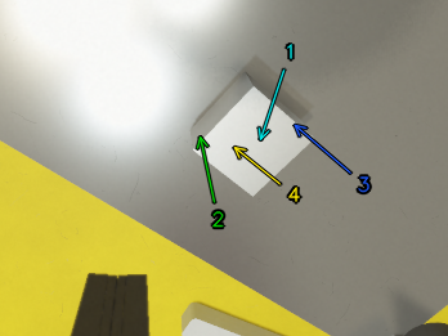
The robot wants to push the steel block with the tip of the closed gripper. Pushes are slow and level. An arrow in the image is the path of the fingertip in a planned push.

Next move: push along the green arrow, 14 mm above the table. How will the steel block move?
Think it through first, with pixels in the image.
The push goes from (214, 202) to (200, 137).
In the image, it goes mostly up.
The center of mass is at (248, 134).
The push's line passes left of the center of mass.
Pushing up, left of the center of mass, turns it clockwise.
Answer: It slides, and turns clockwise by about 25° (seen from above).
